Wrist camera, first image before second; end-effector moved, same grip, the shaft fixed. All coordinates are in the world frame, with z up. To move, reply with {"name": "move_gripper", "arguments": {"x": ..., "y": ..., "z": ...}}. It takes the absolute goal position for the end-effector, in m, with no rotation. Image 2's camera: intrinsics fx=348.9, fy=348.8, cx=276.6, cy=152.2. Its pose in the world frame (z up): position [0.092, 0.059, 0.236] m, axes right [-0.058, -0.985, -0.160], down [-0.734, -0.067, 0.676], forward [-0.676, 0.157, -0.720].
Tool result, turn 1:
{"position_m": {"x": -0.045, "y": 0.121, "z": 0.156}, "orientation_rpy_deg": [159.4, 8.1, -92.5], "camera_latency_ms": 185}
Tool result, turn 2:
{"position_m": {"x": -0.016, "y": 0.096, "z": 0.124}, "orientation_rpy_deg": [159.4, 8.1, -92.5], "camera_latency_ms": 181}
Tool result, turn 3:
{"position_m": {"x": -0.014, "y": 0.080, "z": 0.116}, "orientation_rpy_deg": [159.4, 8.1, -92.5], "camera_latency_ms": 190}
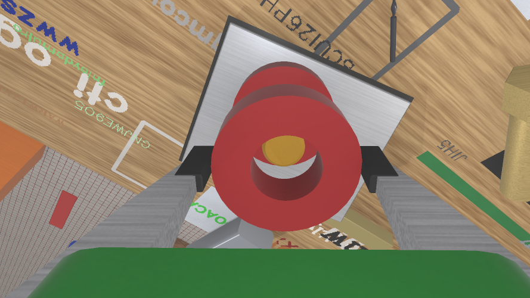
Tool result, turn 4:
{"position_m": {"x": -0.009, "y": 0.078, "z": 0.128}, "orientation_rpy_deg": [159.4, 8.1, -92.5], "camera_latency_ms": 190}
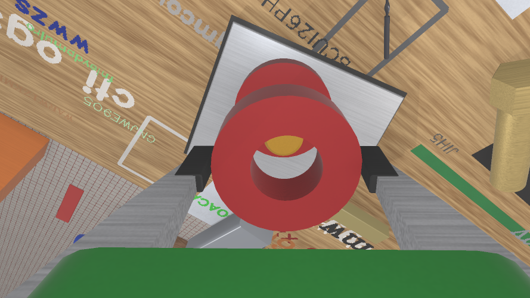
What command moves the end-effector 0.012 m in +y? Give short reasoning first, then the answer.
Now at {"x": -0.009, "y": 0.078, "z": 0.128}
Move by {"x": 0.000, "y": 0.012, "z": 0.000}
x: -0.009 + 0.000 = -0.009
y: 0.078 + 0.012 = 0.090
z: 0.128 + 0.000 = 0.128
So: {"name": "move_gripper", "arguments": {"x": -0.009, "y": 0.090, "z": 0.128}}

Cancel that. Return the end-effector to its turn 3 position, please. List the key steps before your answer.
Now at {"x": -0.009, "y": 0.078, "z": 0.128}
Move by {"x": -0.005, "y": 0.002, "z": -0.012}
x: -0.009 - 0.005 = -0.014
y: 0.078 + 0.002 = 0.080
z: 0.128 - 0.012 = 0.116
So: {"name": "move_gripper", "arguments": {"x": -0.014, "y": 0.080, "z": 0.116}}

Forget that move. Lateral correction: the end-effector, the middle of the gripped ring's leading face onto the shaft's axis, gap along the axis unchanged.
{"name": "move_gripper", "arguments": {"x": -0.010, "y": 0.079, "z": 0.128}}
